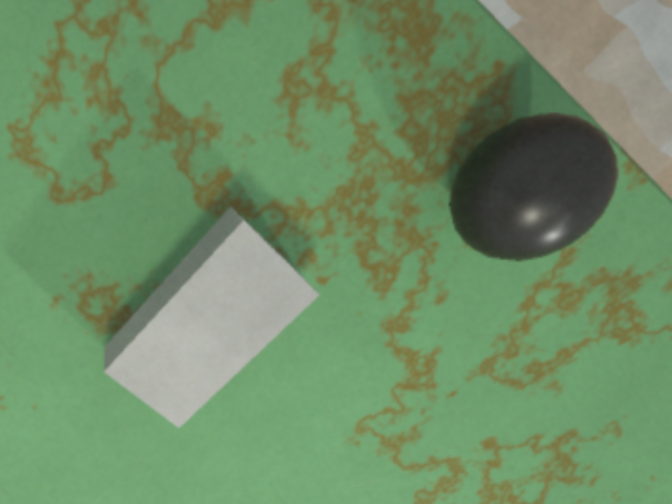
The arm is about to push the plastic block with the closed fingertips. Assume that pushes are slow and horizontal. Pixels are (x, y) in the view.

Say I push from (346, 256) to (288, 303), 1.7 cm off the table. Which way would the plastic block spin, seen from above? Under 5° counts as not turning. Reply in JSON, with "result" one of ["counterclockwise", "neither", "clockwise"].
{"result": "clockwise"}
